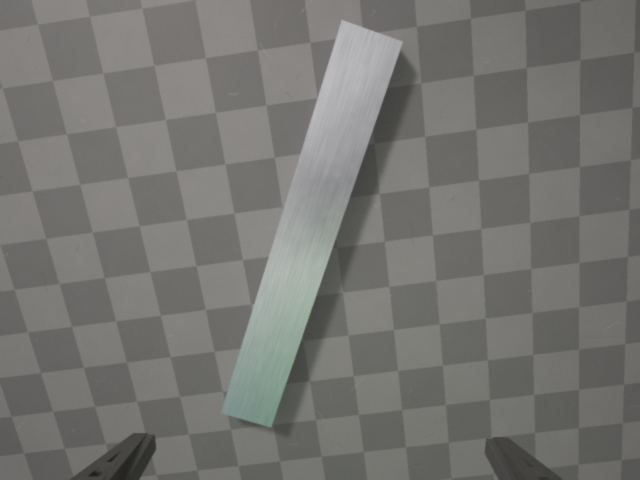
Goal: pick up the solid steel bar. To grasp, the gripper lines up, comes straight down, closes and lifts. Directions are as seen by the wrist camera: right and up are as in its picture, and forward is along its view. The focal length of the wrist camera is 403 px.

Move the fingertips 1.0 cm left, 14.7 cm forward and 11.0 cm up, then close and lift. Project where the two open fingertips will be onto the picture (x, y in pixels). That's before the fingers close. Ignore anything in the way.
[237, 143] and [370, 144]

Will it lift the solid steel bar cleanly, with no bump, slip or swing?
No

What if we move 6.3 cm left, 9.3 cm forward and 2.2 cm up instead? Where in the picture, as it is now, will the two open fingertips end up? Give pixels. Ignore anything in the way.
[104, 297] and [274, 299]

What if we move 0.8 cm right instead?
[188, 440] and [516, 444]

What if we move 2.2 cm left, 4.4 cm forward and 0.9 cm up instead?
[146, 355] and [374, 357]

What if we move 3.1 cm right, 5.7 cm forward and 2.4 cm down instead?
[295, 429] and [505, 432]
